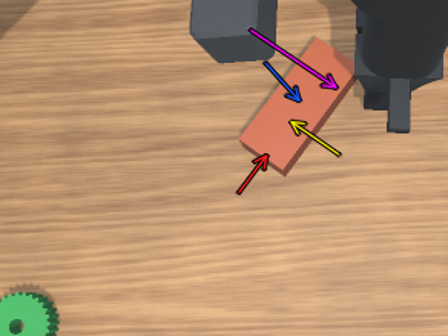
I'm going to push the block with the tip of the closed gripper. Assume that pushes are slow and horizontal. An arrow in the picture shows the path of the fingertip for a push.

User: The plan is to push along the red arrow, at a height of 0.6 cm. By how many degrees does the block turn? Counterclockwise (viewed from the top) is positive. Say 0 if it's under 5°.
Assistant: 0

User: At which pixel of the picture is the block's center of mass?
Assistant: (300, 107)

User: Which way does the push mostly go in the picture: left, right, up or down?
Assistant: up
